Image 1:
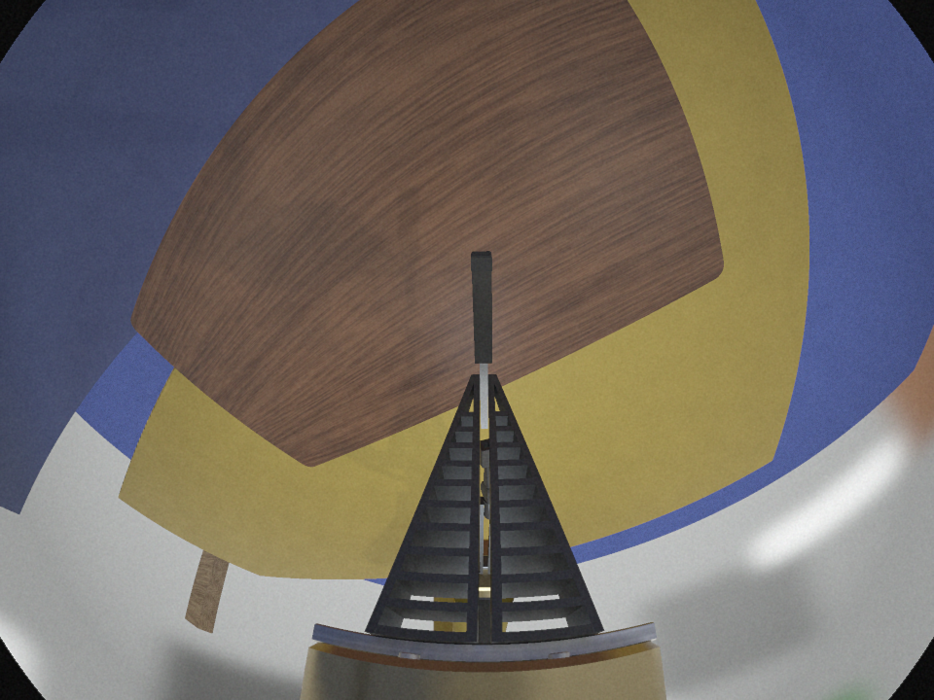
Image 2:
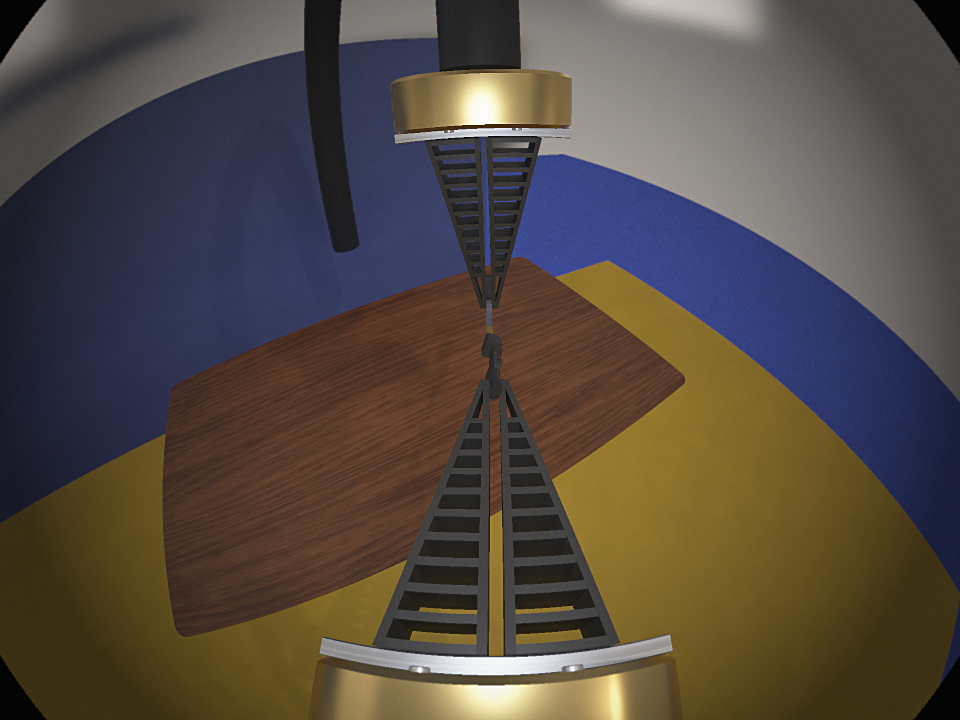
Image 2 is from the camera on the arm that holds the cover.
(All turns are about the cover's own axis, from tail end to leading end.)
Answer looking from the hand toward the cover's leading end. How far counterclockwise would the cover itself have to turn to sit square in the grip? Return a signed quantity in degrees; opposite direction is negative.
21

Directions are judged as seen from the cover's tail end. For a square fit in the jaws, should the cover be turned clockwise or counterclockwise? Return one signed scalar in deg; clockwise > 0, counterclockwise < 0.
-21

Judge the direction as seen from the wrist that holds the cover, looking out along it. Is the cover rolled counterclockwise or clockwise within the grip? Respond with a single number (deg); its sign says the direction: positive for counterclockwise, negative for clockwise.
-21

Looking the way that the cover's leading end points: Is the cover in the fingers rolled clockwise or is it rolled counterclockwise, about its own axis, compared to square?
Clockwise
